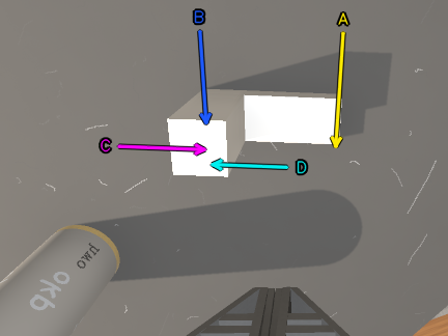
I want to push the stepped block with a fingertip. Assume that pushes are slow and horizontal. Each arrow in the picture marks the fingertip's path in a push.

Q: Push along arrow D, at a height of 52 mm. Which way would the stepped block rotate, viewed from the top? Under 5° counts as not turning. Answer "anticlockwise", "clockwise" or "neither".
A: clockwise
